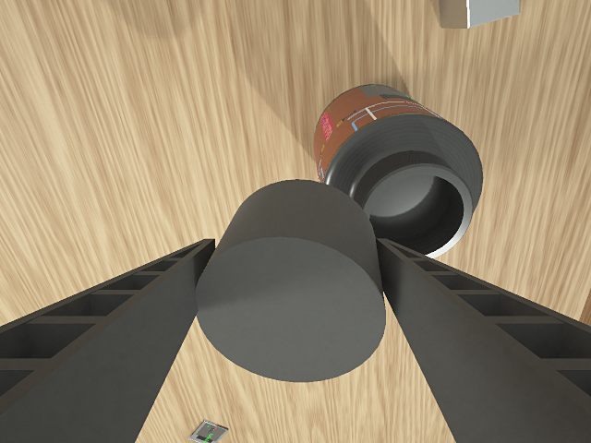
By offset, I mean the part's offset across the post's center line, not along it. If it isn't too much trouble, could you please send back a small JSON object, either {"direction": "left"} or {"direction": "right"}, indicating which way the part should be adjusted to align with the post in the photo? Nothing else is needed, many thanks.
{"direction": "right"}
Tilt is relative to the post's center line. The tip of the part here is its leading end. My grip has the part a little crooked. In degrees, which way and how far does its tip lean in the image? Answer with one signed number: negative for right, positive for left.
-7°
